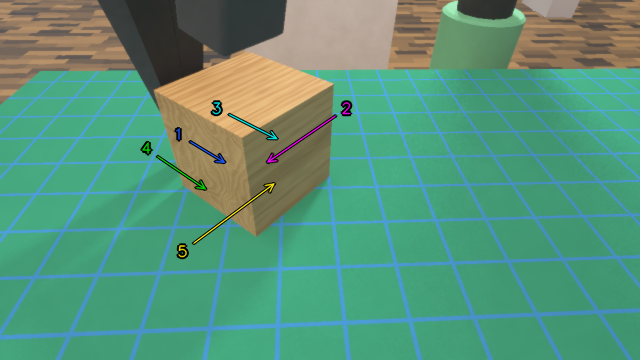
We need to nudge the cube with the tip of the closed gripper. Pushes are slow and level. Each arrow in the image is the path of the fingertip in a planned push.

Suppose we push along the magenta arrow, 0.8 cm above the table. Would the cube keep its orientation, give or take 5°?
Yes
